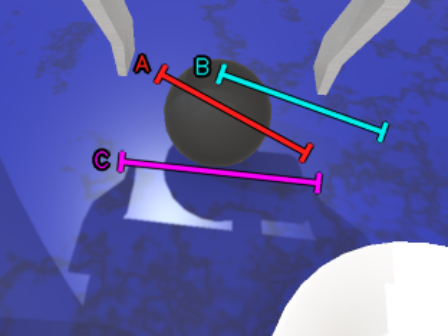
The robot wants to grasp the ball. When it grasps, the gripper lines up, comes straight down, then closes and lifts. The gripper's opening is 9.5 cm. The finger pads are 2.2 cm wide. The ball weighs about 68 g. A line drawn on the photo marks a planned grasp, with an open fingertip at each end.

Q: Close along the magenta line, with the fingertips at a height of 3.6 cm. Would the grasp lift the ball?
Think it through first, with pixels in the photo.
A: Open fingertips: (121, 161) and (318, 183)
Way in: clear.
Between the pads: nothing. They close 0.6 cm to the side of it.
Answer: No
